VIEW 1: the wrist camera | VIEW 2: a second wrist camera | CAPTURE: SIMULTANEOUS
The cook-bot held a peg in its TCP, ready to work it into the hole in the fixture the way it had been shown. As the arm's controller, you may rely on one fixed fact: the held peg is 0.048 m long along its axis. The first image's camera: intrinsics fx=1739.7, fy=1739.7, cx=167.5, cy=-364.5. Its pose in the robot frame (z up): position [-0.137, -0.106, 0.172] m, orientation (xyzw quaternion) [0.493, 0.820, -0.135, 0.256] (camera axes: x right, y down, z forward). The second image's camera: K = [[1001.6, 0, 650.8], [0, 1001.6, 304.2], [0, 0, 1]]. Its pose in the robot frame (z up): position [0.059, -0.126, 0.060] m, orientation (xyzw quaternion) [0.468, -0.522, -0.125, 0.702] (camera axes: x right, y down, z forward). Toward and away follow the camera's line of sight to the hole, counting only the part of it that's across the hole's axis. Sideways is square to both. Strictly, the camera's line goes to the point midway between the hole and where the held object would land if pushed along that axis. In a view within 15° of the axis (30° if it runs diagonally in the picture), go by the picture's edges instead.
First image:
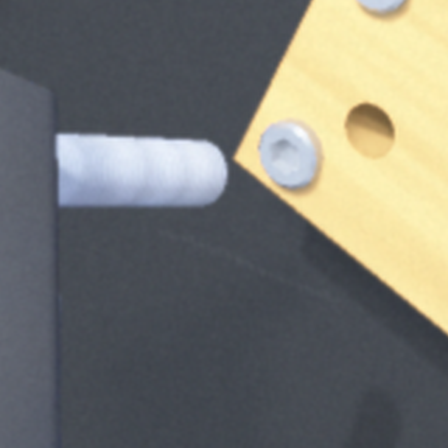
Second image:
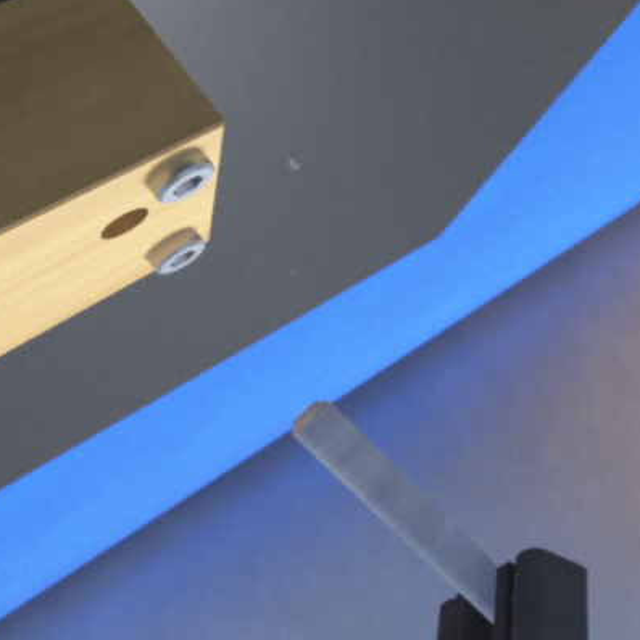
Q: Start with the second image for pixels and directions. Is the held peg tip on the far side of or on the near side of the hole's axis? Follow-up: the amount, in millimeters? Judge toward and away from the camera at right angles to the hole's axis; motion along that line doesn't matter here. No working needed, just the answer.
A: 2.9 mm to the far side
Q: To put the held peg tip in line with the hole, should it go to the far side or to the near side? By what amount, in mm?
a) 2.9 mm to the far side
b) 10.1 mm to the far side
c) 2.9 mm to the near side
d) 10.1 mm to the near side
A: c
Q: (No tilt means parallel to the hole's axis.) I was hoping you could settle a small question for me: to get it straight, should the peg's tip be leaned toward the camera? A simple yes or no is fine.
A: No
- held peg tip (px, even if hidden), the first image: (205, 173)
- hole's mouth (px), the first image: (369, 130)
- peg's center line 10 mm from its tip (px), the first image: (136, 171)
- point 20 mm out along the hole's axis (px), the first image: (266, 191)
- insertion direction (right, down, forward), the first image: [0.55, -0.03, 0.83]
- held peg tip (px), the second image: (305, 412)
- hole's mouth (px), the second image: (125, 223)
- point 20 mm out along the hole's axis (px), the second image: (241, 370)
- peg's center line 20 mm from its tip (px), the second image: (428, 530)
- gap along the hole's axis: 27.4 mm
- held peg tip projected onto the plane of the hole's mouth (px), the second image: (151, 218)
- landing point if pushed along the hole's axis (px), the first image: (354, 92)
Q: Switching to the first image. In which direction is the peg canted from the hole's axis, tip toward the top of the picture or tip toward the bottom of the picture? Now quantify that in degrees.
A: 16 deg down
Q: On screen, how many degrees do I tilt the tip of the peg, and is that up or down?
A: 16°, up
